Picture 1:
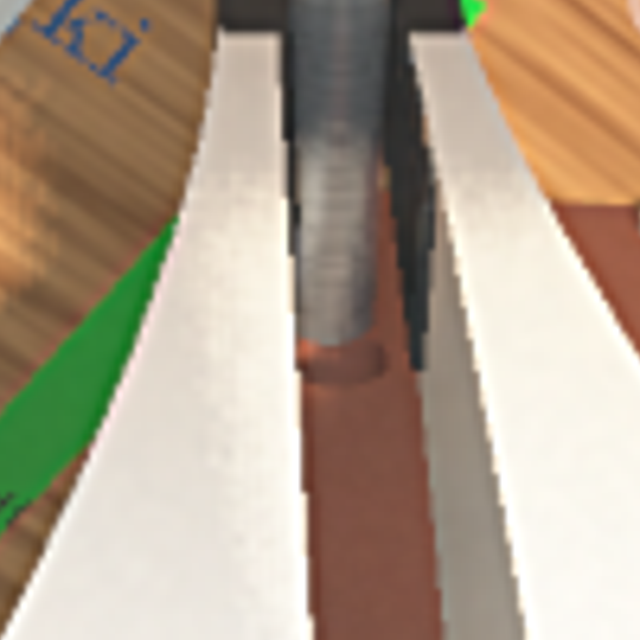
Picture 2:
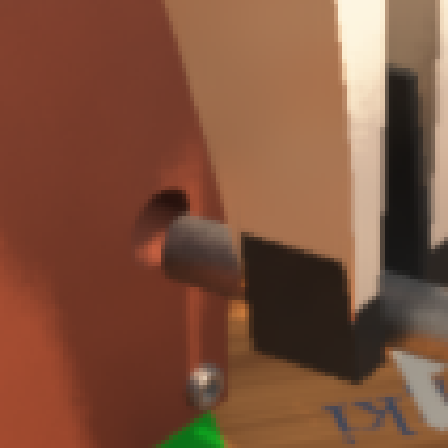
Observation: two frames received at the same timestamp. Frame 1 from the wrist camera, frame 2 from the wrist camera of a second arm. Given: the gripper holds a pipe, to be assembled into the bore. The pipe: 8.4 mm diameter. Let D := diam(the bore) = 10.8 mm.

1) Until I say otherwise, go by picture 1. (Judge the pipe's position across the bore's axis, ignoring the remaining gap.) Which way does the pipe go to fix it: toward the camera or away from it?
Toward the camera, 1 mm.
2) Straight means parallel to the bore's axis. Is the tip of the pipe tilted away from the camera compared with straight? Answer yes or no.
yes
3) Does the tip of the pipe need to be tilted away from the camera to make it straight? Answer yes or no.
no
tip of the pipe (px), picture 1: x=328, y=314
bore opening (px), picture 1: x=328, y=354
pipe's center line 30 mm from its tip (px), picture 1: x=338, y=27
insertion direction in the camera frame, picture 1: [-0.09, 0.93, 0.35]
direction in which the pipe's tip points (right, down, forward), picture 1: [0.00, 0.88, 0.48]
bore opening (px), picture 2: x=160, y=228
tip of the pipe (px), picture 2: x=182, y=247
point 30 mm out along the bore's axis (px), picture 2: x=350, y=329
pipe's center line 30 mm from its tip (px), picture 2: x=388, y=309
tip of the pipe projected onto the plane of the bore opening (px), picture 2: x=162, y=236
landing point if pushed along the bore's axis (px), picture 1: x=324, y=345
